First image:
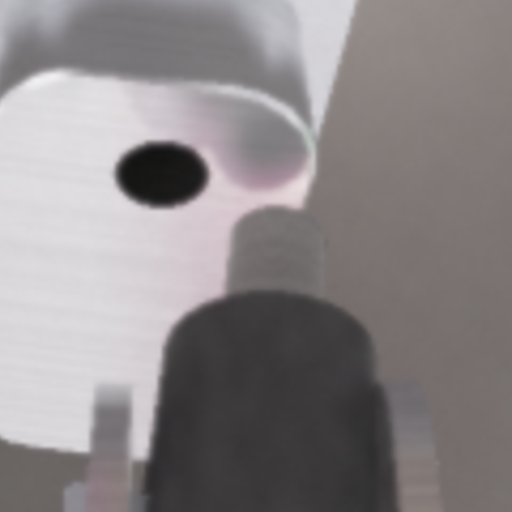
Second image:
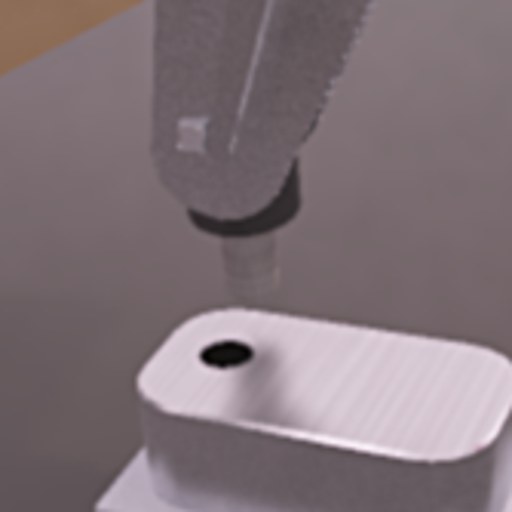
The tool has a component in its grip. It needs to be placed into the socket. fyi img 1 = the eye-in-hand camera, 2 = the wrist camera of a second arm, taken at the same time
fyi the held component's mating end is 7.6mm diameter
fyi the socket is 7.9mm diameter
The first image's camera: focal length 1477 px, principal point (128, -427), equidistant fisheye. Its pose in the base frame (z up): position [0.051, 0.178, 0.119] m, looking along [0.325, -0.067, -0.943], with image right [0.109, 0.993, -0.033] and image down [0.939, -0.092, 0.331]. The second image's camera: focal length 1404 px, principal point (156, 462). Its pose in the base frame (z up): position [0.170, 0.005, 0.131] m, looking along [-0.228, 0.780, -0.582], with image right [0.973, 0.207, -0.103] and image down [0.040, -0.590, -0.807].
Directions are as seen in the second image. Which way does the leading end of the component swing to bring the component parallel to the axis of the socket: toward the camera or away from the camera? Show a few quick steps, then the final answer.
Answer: If it were straight, the component would be seen about 61° from end-on
It's seen about 56° from end-on
Its back end leans 61 - 56 = 5° toward the camera, so its leading end points away from the camera
Answer: Toward
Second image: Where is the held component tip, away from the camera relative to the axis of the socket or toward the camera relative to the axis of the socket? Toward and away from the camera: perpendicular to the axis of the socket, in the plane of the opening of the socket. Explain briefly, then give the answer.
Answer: The second image: leading end at (252, 288), socket at (226, 354)
The first image: leading end at (277, 236), socket at (162, 175)
Let g be the gap along the axis, d the offset away from the second image's camera, and s the offset to the right in the second image
s ≈ 4.5 mm
In the second image it looks 8.9 mm out along the axis: 0.85 g + 0.52 d - 0.01 s = 8.9
In the first image it looks 9.2 mm across the axis (right is positive): 0.95 d + 0.31 s = 9.2
Solving: g = 5.5 mm, d = 8.2 mm
Answer: Away
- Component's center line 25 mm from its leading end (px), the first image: (259, 487)
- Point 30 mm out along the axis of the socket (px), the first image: (155, 468)
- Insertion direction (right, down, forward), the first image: [0.03, -0.33, 0.94]
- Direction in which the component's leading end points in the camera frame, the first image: [0.12, -0.33, 0.94]
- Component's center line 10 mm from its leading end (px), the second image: (246, 227)
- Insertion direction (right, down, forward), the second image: [0.10, 0.81, 0.58]
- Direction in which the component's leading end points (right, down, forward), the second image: [0.13, 0.75, 0.65]
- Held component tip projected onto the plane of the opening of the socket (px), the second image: (255, 321)
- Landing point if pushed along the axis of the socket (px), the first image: (274, 191)
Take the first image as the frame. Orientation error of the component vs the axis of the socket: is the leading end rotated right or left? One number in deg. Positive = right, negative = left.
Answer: 5
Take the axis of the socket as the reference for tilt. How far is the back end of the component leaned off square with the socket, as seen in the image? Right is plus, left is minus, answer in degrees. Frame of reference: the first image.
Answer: -5°
